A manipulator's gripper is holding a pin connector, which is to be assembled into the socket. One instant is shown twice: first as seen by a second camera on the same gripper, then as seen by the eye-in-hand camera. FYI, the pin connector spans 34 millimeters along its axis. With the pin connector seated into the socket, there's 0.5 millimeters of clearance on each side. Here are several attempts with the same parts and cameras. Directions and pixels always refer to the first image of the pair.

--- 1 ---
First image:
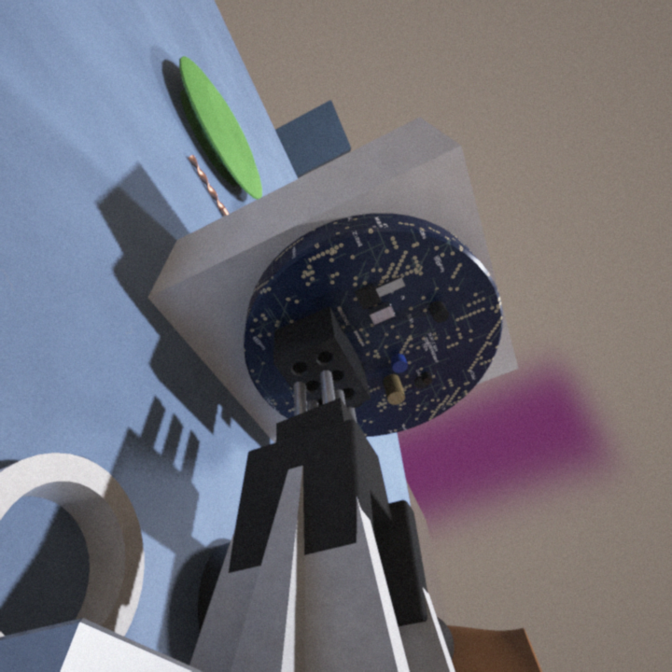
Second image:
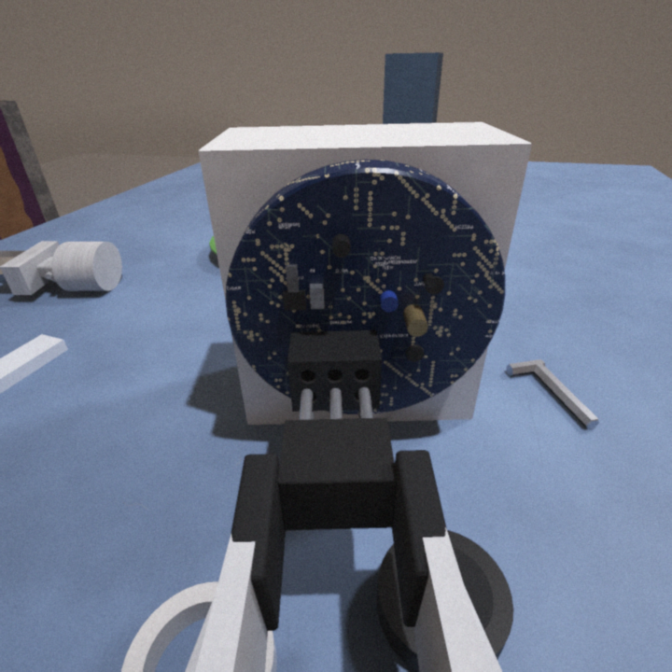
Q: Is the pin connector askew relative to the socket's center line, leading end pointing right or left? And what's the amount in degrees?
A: 0°

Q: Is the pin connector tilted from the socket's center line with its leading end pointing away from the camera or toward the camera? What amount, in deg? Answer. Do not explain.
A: 0°

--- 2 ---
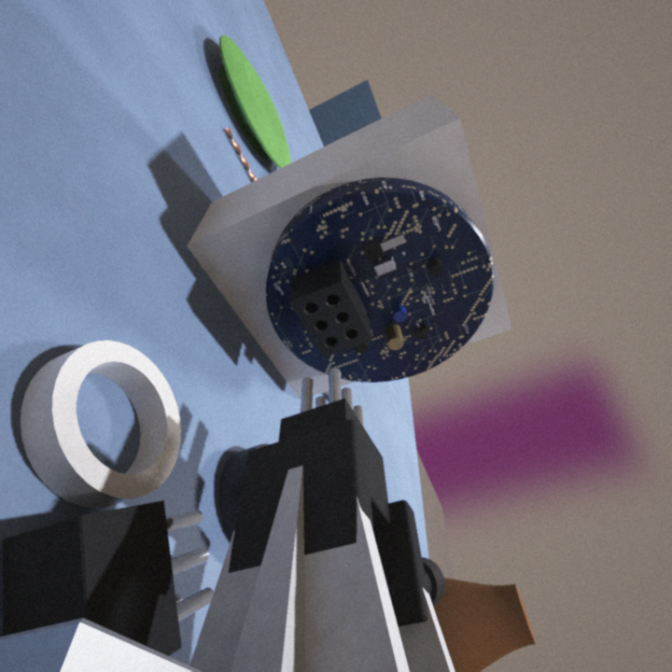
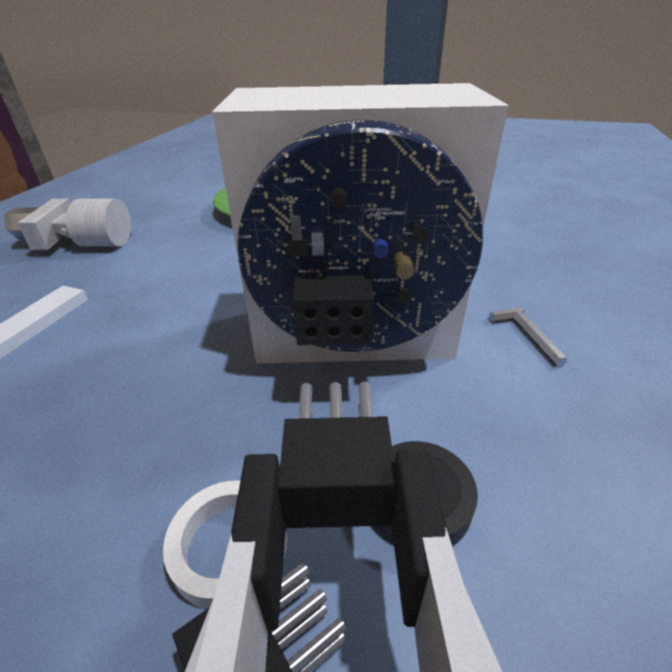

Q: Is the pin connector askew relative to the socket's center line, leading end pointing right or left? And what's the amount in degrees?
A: 0°

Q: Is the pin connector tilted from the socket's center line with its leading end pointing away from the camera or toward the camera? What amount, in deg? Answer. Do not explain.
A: 0°

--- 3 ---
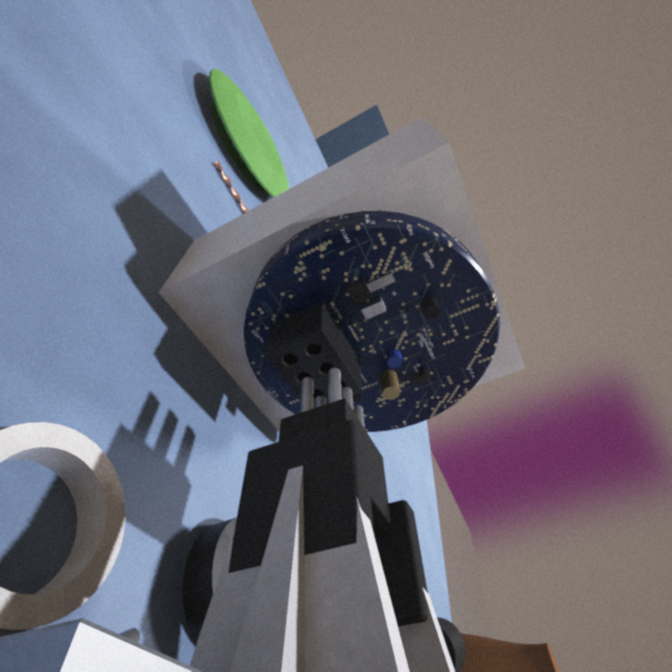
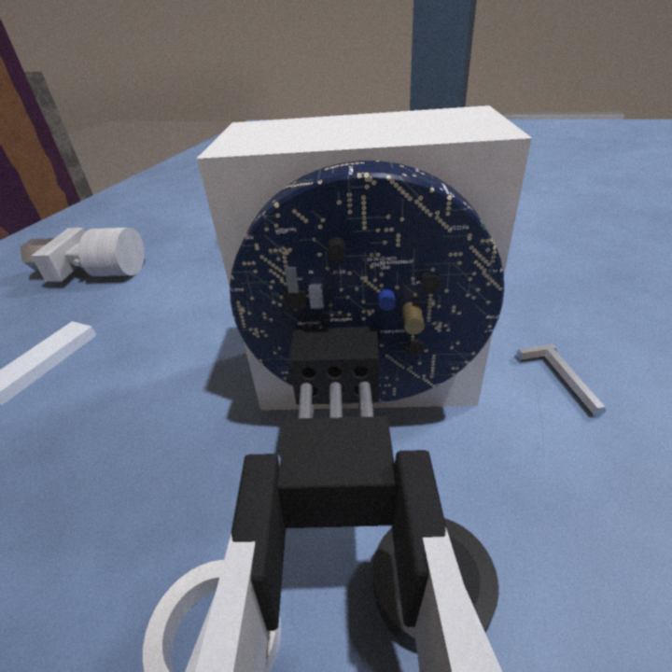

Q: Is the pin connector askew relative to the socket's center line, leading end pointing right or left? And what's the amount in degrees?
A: Left, 1°

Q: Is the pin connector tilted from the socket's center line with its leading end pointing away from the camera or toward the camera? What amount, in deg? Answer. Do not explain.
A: Toward, 3°

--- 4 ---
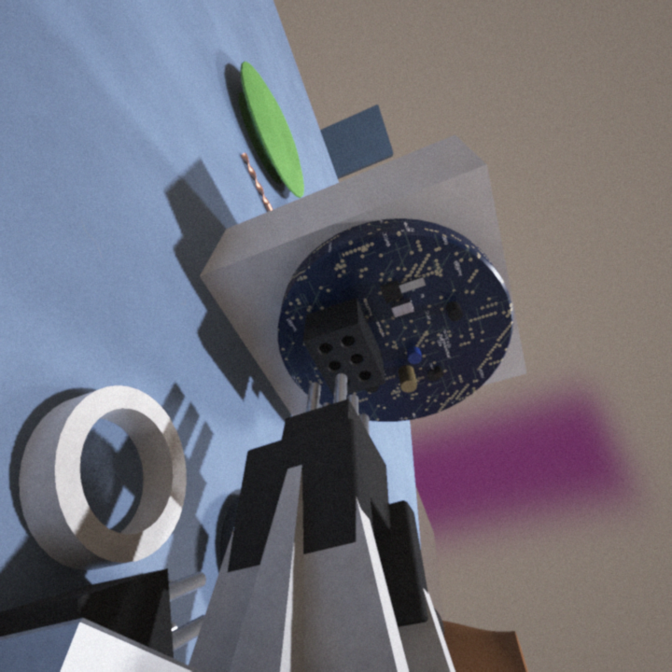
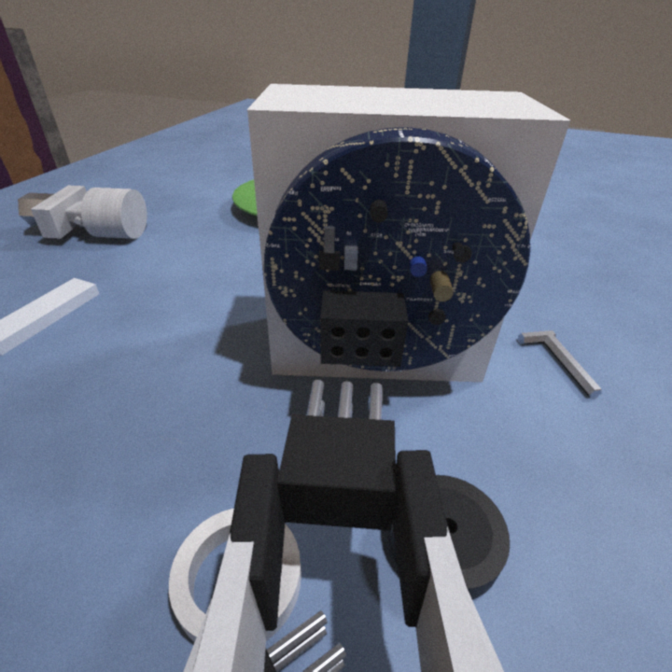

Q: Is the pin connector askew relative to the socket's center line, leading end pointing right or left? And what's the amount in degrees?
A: Right, 2°

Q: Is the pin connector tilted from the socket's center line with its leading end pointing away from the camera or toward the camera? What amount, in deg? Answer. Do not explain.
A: Away, 3°

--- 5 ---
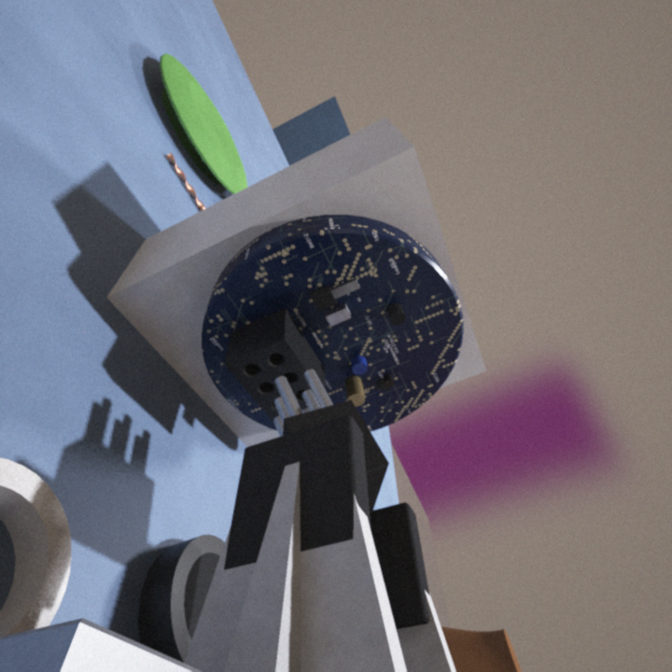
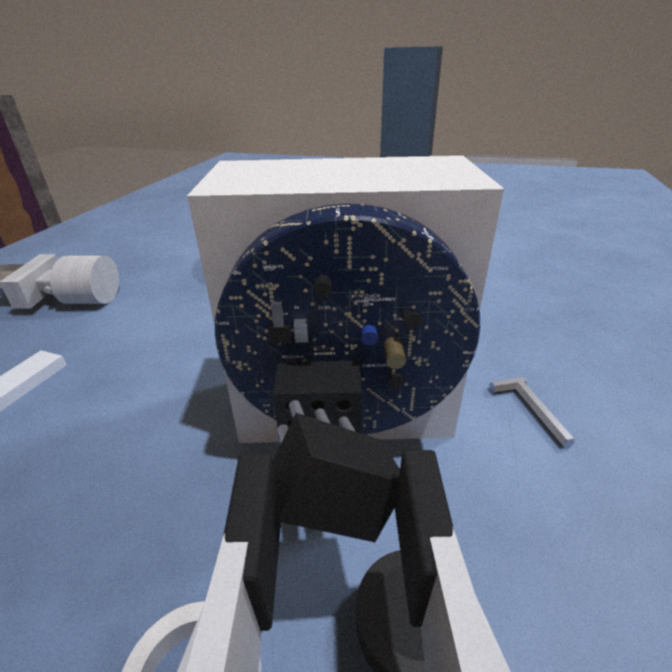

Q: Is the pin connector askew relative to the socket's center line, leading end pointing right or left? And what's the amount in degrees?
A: Left, 20°

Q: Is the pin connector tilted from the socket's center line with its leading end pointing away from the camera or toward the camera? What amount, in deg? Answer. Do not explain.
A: Toward, 5°

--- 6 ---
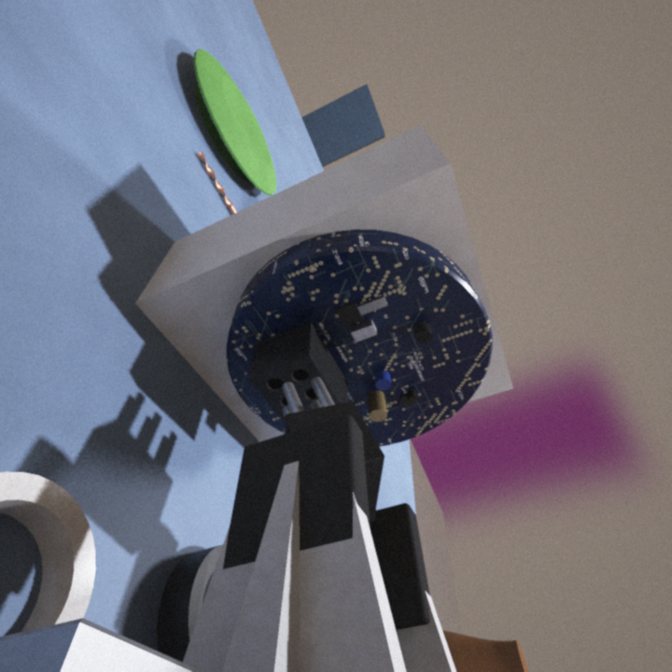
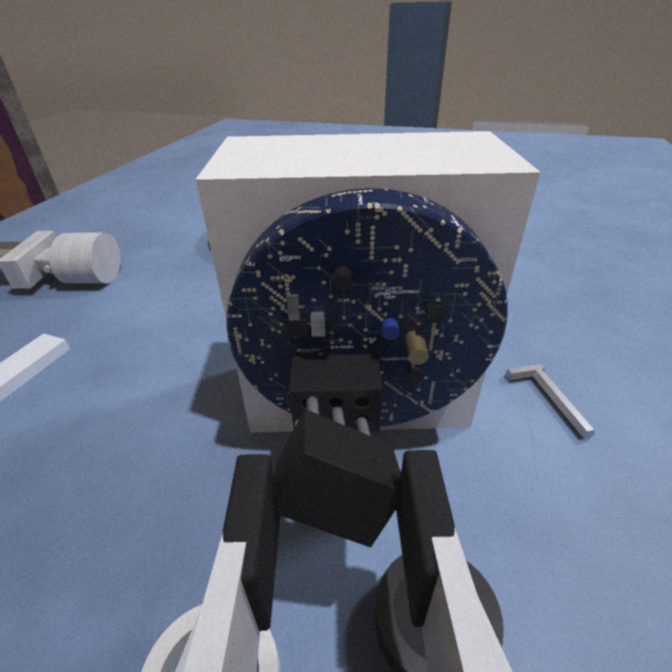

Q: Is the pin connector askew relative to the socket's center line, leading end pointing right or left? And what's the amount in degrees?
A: Left, 18°

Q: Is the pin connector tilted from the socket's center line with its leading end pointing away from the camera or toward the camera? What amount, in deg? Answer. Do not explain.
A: Away, 7°
